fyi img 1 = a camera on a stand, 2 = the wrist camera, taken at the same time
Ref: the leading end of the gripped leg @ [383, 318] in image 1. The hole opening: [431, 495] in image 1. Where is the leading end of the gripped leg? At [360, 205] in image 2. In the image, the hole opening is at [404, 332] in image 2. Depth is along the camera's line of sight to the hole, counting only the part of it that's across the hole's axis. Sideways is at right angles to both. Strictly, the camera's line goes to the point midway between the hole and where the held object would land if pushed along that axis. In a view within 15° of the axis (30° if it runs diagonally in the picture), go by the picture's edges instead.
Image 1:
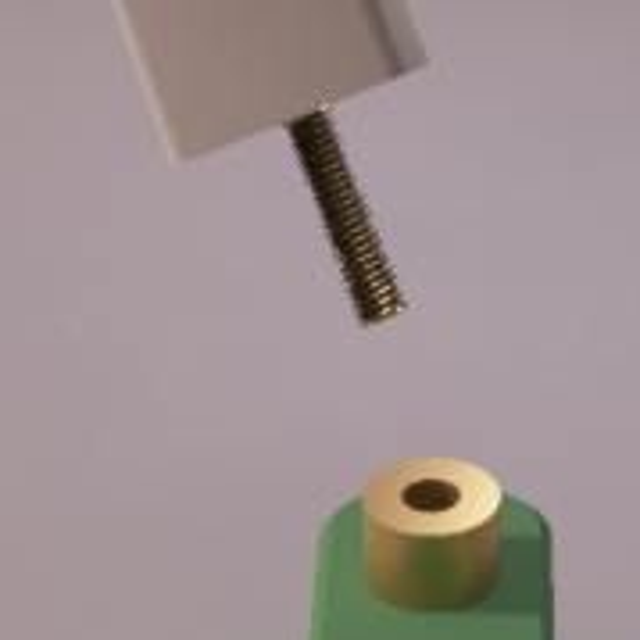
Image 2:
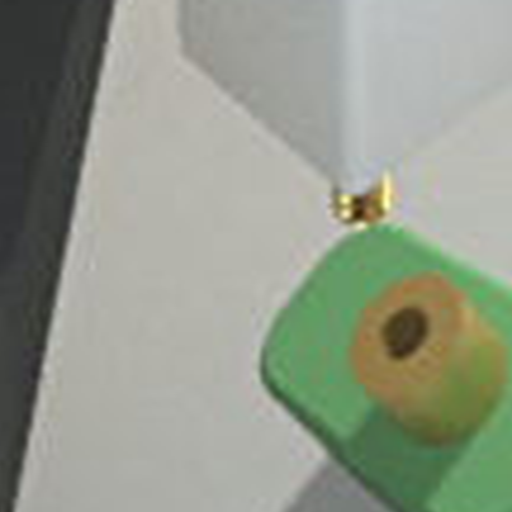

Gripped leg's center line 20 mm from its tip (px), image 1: [312, 132]
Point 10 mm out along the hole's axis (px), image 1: [429, 416]
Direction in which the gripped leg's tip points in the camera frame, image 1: [0.36, 0.89, 0.27]
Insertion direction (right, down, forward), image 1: [0.01, 0.75, 0.67]
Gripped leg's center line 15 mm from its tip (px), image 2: [360, 102]
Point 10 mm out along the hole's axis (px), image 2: [356, 280]
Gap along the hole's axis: 19 mm
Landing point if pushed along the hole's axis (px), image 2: [453, 311]
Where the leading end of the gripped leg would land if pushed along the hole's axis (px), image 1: [388, 474]

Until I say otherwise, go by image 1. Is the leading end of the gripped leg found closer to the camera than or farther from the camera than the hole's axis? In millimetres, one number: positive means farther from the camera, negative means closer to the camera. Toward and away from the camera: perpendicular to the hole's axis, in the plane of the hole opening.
+4

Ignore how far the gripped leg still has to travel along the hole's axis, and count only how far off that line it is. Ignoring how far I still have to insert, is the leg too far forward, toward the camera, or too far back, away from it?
It's too far back.

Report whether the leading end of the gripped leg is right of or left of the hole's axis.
Left

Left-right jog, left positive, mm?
-5 mm

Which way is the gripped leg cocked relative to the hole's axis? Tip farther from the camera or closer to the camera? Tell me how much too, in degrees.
25 degrees closer

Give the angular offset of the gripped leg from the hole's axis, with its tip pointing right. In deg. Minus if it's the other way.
+20

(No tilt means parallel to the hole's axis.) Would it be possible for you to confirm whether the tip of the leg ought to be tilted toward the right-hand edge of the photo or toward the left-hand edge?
It ought to be tilted toward the left-hand edge.

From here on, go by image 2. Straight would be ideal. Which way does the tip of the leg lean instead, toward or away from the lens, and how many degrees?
Away from the lens, 20°
